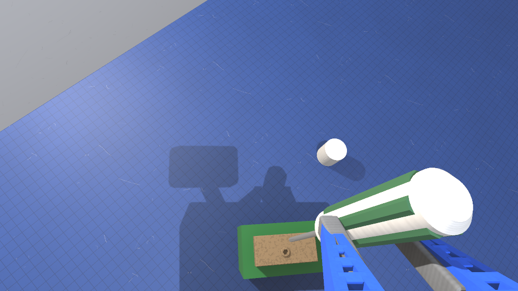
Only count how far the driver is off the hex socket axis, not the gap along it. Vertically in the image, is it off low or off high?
High
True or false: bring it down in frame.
True
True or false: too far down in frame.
False
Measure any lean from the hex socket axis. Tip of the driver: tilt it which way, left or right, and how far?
6° to the right
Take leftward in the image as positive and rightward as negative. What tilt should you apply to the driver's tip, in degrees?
-6°
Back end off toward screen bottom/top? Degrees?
Toward screen top, 6°
